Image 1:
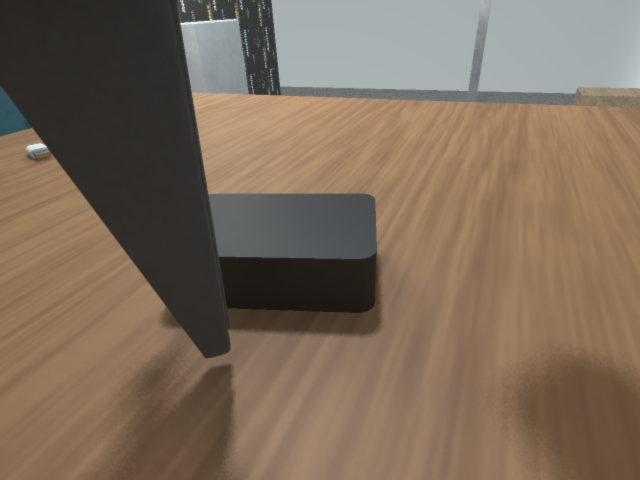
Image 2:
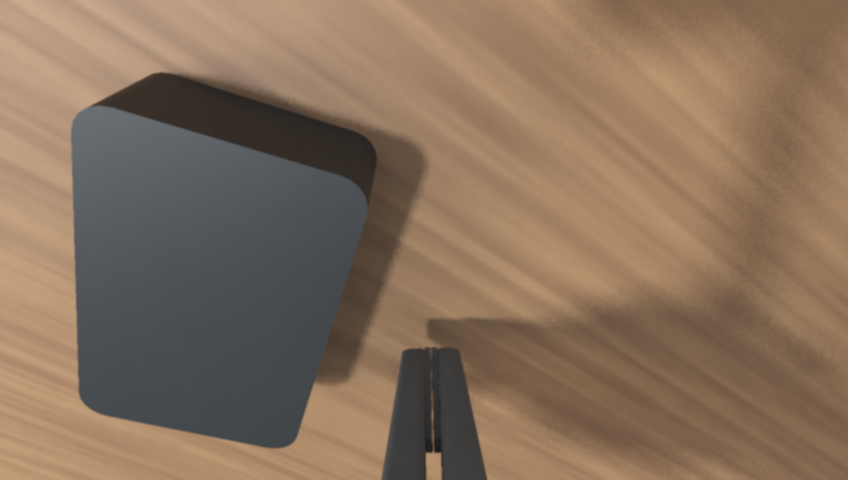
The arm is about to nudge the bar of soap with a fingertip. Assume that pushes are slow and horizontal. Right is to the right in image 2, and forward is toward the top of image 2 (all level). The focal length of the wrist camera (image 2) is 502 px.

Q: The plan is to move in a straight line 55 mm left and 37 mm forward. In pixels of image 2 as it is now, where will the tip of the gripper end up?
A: (209, 244)

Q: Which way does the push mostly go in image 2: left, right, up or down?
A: left

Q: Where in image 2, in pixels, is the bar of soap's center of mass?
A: (224, 281)

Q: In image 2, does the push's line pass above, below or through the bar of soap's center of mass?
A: Above it

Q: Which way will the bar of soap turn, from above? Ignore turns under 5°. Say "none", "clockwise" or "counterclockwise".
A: counterclockwise

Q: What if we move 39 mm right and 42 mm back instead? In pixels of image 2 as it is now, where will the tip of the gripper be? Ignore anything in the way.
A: (548, 448)
